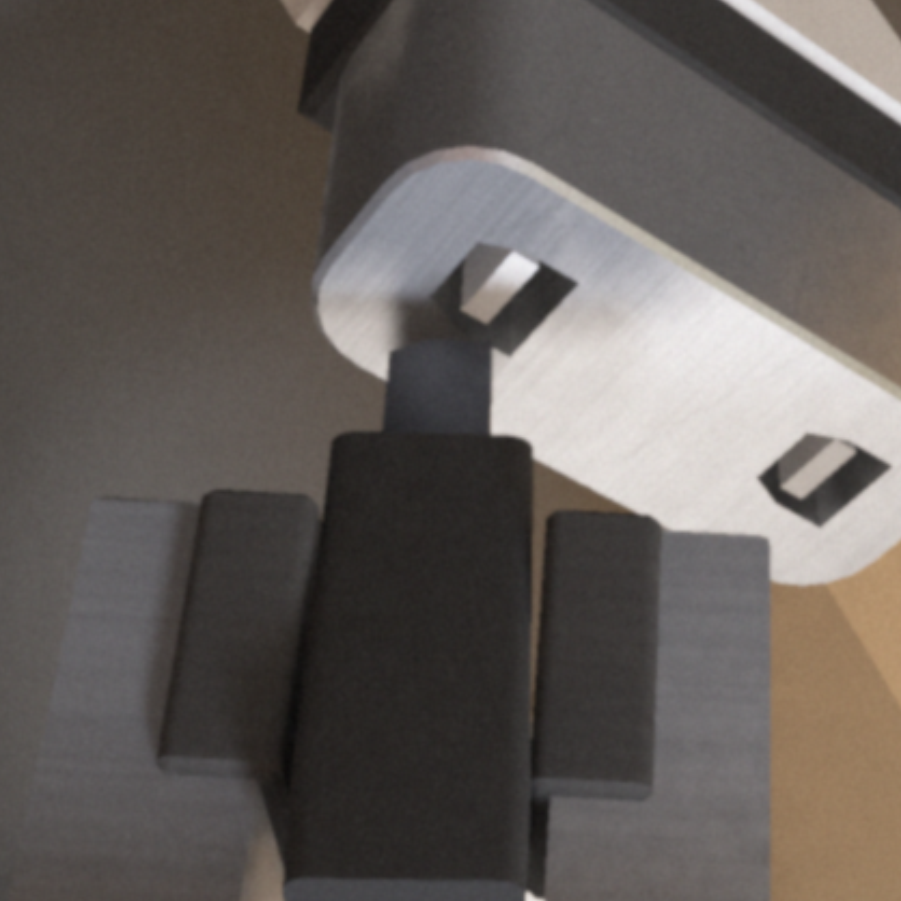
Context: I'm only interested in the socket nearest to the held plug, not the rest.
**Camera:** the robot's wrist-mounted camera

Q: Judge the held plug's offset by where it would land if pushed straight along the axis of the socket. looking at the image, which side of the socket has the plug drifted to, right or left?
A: left
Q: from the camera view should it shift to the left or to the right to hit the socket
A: to the right
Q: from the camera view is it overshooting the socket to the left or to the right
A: to the left
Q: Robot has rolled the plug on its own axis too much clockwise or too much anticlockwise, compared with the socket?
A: anticlockwise
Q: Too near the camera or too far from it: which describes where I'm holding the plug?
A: Too far from it.
